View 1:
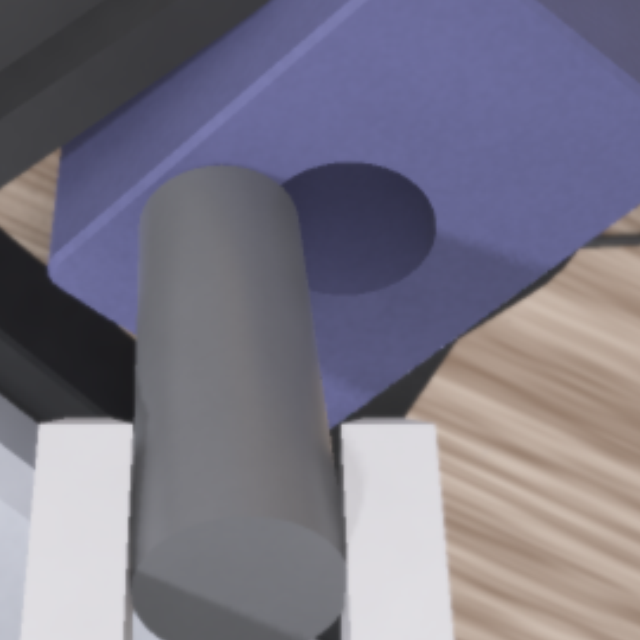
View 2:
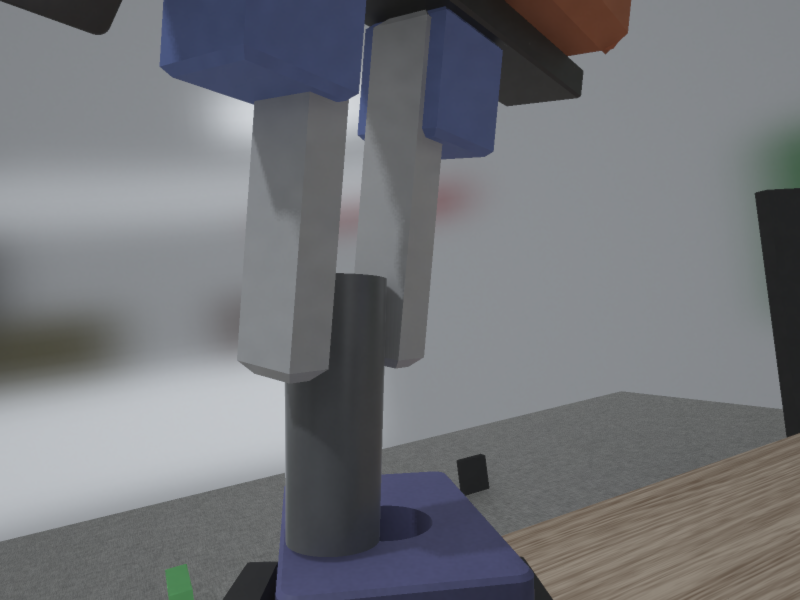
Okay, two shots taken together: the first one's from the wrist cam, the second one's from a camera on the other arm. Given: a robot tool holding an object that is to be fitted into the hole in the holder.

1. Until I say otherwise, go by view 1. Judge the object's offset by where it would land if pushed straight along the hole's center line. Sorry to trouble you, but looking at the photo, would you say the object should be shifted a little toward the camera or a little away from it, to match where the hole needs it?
away
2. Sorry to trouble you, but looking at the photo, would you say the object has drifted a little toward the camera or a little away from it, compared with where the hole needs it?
toward
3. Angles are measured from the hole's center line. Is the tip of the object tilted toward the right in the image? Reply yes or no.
no
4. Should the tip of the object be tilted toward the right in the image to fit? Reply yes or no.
yes
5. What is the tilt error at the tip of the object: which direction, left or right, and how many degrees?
Left, 3°
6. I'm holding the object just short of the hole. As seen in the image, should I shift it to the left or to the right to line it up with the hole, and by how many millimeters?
To the right, 10 mm
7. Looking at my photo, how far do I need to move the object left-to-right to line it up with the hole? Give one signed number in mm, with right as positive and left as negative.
+10 mm
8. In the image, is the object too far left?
Yes
